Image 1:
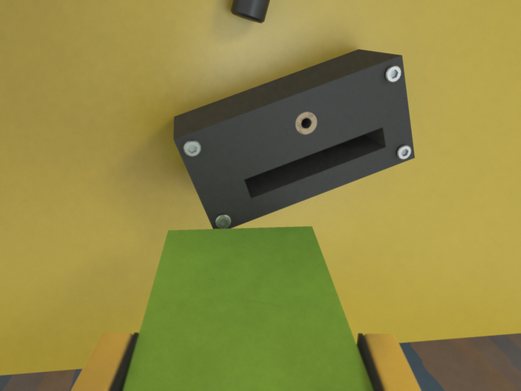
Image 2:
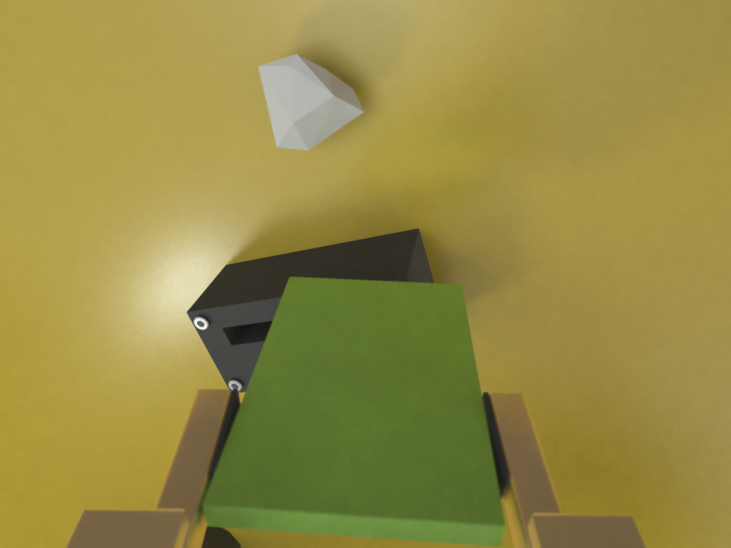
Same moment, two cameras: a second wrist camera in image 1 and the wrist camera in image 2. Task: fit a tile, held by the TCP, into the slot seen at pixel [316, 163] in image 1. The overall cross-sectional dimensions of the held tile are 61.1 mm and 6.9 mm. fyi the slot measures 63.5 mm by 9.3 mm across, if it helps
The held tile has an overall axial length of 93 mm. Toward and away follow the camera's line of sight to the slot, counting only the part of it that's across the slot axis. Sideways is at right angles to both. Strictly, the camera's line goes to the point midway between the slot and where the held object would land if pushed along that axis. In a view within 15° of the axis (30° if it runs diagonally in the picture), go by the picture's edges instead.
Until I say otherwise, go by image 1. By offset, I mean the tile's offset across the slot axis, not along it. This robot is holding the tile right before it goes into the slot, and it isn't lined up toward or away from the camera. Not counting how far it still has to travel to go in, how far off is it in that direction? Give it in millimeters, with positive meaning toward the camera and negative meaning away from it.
-8.1 mm

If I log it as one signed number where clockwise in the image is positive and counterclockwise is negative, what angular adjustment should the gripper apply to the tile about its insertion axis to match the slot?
-18°

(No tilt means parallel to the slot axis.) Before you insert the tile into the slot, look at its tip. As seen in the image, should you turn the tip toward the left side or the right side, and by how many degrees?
The left side, 8 degrees

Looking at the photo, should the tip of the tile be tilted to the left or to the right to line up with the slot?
To the left.

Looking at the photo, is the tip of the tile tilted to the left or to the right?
To the right.

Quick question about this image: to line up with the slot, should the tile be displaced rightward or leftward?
It should be displaced rightward.
